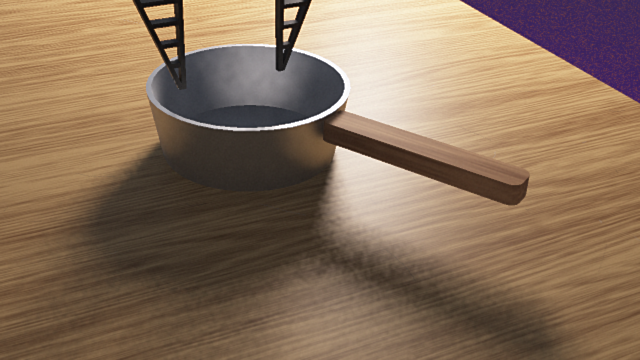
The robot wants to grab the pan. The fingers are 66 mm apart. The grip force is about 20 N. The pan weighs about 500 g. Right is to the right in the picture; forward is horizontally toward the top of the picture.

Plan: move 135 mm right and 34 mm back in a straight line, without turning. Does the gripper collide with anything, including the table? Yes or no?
No
